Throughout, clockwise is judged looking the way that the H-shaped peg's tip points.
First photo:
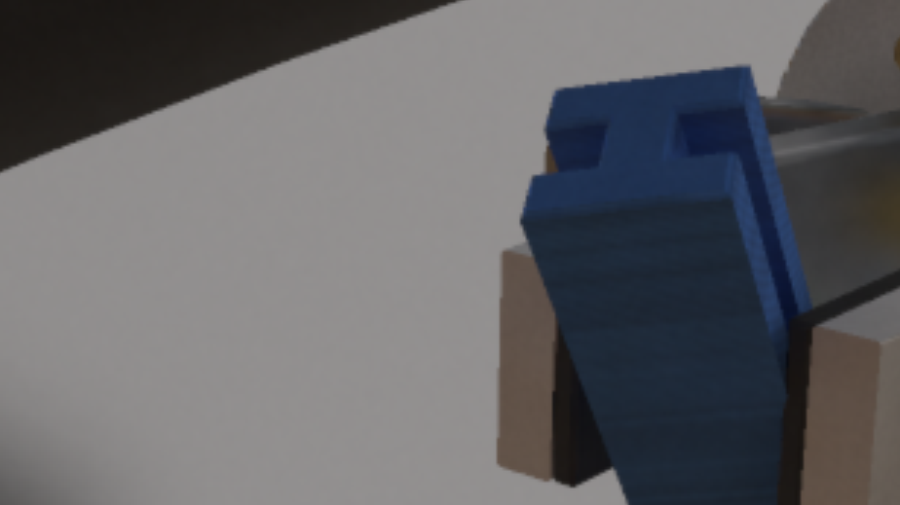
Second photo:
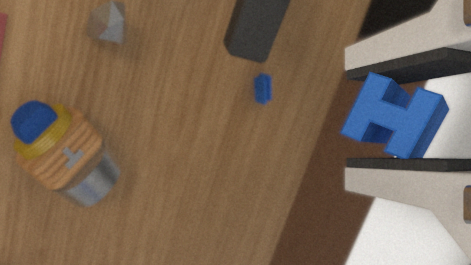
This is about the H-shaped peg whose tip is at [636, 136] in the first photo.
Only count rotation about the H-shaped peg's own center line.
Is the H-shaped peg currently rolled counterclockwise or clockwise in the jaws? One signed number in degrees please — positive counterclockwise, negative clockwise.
-25

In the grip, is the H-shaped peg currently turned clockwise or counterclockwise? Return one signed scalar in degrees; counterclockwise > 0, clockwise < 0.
-25
